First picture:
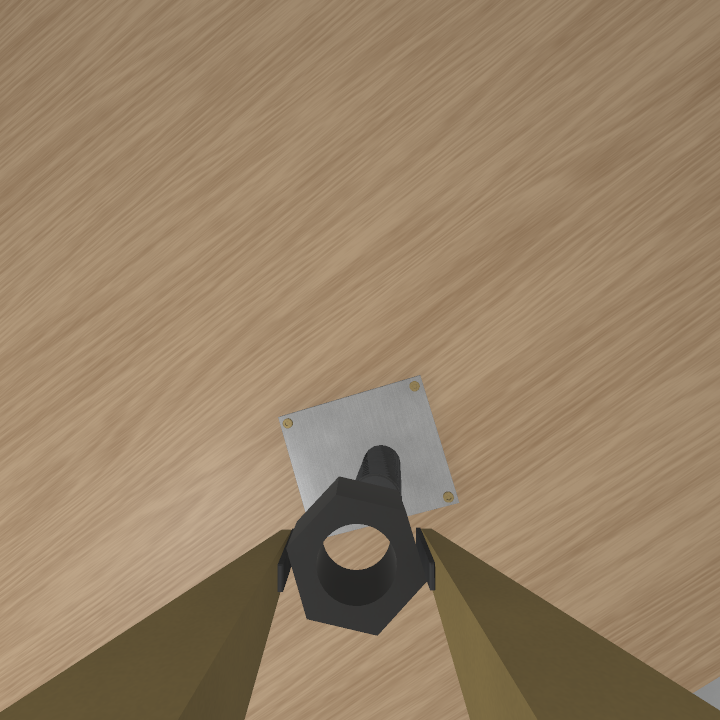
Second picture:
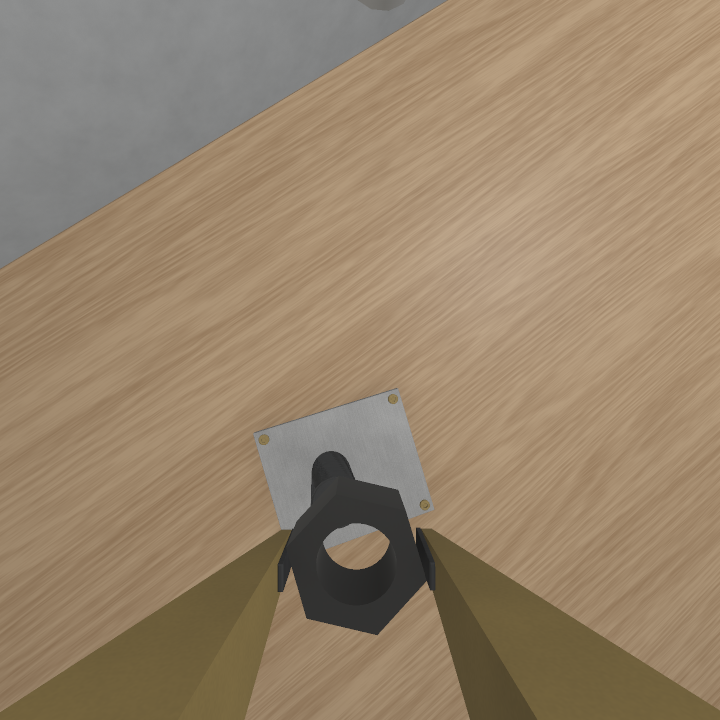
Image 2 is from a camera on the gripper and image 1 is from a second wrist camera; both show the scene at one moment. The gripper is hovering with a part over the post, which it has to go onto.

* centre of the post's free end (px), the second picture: [336, 503]
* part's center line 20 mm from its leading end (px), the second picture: [356, 563]
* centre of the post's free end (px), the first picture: [375, 499]
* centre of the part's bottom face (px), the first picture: [356, 535]
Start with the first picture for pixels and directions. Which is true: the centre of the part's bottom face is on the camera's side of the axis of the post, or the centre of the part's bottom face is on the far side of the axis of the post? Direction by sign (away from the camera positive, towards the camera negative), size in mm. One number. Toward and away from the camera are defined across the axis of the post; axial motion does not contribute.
1.2
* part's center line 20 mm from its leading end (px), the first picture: [356, 564]
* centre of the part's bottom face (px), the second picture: [356, 534]
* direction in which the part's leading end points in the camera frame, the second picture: [-0.01, 0.04, 1.00]
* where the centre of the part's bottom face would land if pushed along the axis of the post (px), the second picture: [347, 502]
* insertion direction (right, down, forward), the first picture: [0.10, 0.02, 0.99]
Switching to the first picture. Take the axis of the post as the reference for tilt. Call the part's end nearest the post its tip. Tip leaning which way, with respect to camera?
Away from the camera.
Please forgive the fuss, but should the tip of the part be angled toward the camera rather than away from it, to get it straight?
Yes
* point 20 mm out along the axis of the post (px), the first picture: [373, 518]
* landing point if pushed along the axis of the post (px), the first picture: [364, 500]
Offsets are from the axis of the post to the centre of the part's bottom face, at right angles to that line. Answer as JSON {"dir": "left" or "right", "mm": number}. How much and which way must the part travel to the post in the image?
{"dir": "right", "mm": 4.9}
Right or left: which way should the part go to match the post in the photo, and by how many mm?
Right, 4.9 mm
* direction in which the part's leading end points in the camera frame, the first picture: [-0.01, 0.04, 1.00]
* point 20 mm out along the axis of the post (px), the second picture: [339, 520]
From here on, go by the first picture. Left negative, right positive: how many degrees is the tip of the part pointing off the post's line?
-6°
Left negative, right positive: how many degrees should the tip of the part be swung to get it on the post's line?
6°
